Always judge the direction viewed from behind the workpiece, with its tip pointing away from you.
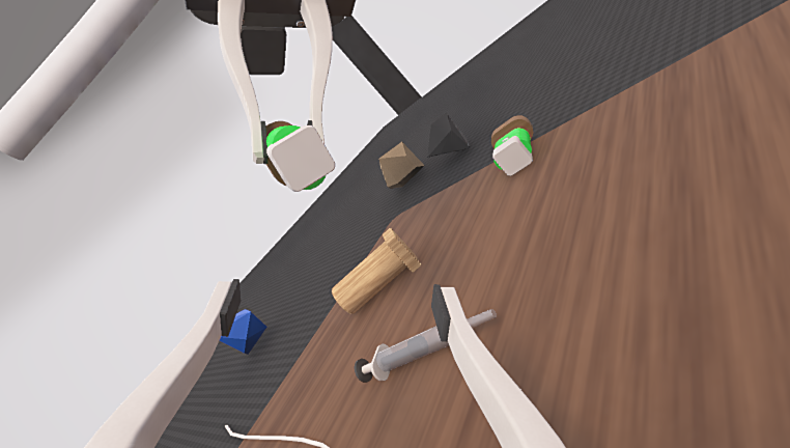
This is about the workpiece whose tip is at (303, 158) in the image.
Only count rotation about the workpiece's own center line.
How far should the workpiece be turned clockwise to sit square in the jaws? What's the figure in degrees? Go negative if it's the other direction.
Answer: -29
